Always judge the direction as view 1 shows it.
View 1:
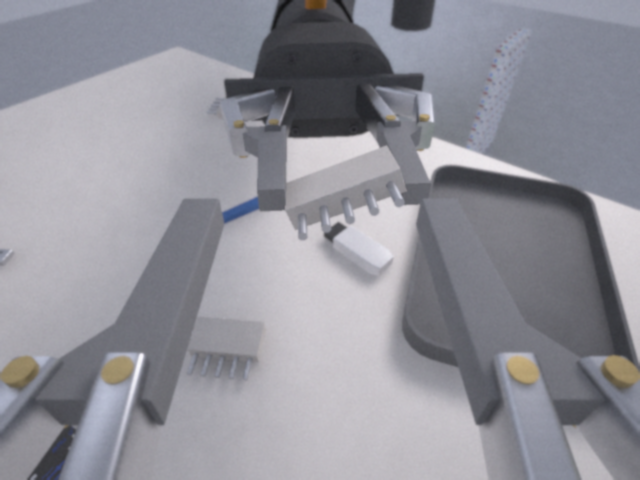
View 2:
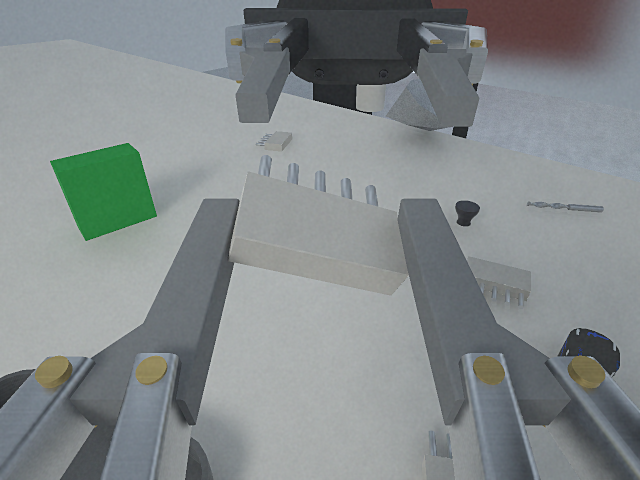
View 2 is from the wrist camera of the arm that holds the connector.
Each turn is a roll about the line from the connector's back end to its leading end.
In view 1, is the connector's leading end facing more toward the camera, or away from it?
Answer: toward
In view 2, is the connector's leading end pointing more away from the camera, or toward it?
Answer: away
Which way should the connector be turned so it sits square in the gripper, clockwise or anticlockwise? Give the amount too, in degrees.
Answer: 20 deg clockwise
